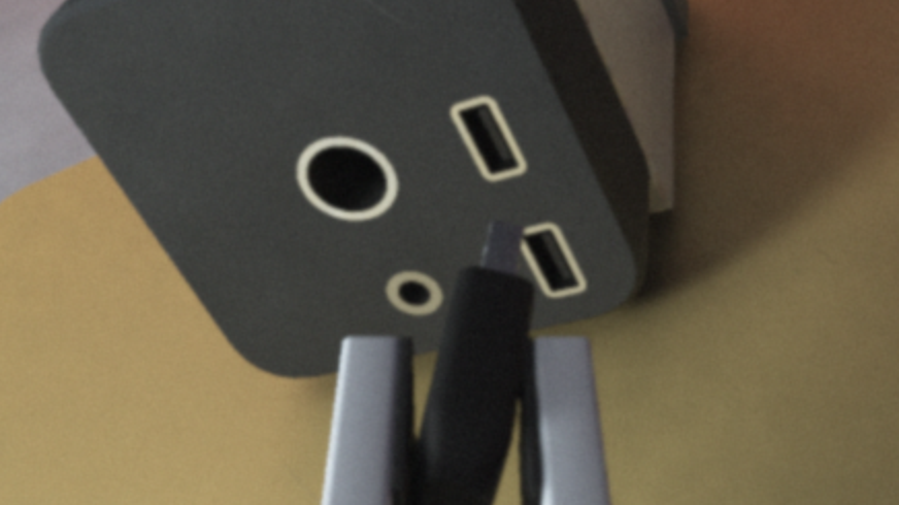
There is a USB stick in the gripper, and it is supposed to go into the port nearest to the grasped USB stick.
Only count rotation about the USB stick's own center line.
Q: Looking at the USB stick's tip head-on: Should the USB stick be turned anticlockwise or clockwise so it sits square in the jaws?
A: Clockwise
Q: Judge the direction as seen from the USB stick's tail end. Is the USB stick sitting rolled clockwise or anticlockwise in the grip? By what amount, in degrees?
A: Clockwise, 10°
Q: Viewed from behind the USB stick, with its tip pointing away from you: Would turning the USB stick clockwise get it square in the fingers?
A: No
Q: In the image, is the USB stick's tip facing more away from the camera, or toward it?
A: Away
